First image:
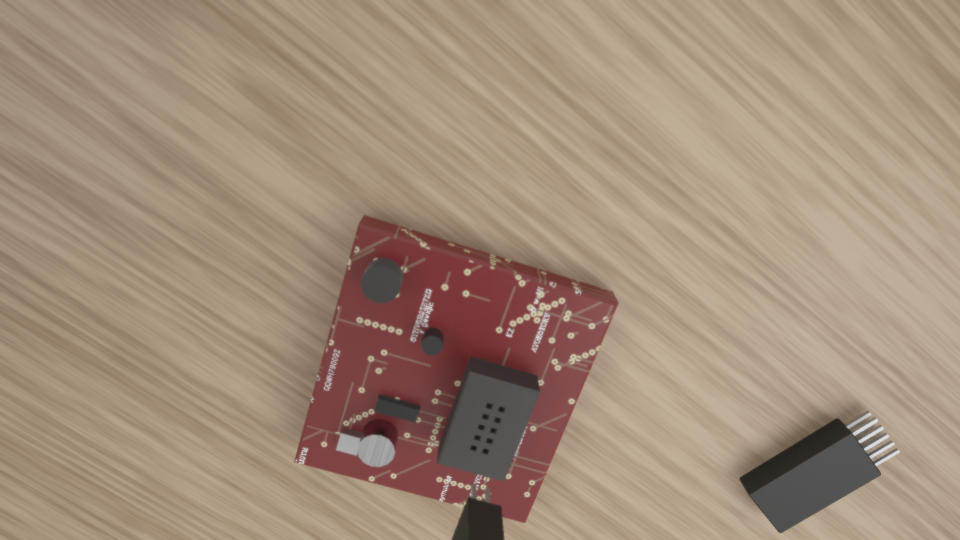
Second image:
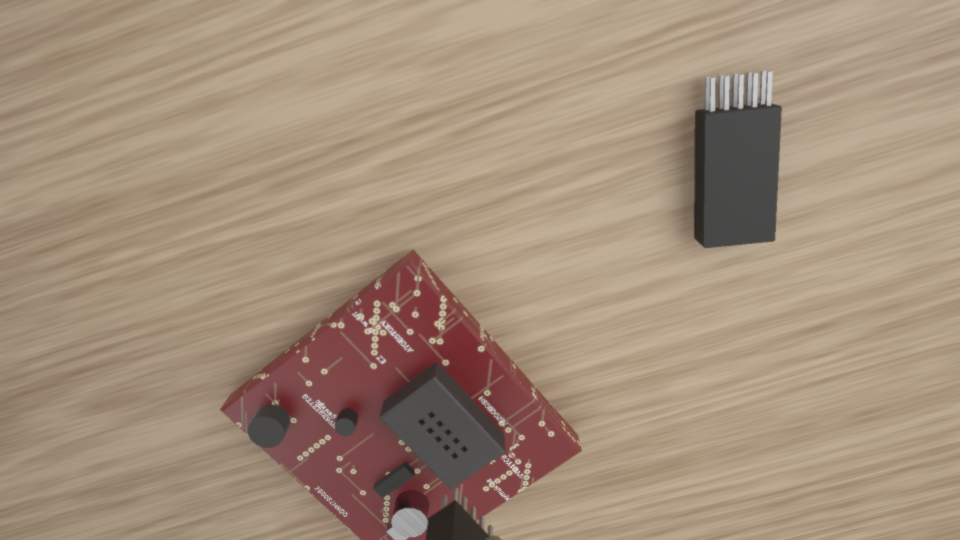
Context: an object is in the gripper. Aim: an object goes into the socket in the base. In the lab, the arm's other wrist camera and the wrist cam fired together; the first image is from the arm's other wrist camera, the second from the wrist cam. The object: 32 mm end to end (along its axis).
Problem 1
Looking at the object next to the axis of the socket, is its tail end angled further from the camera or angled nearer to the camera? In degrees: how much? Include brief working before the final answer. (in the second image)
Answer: If it were straight, the object would be seen about 40° from end-on
It's seen about 38° from end-on
Its tail end leans 40 - 38 = 2° nearer to the camera, so its tip points further from the camera
Final answer: nearer, 2°
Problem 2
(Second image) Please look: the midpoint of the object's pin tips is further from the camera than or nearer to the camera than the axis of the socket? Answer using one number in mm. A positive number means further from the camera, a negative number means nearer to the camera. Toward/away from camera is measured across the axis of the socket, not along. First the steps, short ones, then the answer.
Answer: The second image: tip at [467, 511], socket at [442, 436]
The first image: tip at [471, 510], socket at [487, 429]
Let g be the gap along the axis, d the offset away from the second image's camera, and s the offset to the right in the second image
s ≈ 5.5 mm
In the second image it looks 13.0 mm out along the axis: 0.56 g + 0.83 d - 0.03 s = 13.0
In the first image it looks -3.2 mm across the axis (right is positive): -0.88 d + 0.48 s = -3.2
Solving: g = 13.7 mm, d = 6.6 mm
Final answer: 6.6
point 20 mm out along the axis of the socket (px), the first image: [488, 495]
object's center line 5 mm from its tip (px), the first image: [472, 528]
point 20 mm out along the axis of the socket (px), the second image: [436, 503]
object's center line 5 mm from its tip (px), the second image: [466, 530]
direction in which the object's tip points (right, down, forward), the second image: [0.01, -0.30, 0.95]
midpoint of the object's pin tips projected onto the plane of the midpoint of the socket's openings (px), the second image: [468, 465]
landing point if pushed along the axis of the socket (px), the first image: [472, 463]
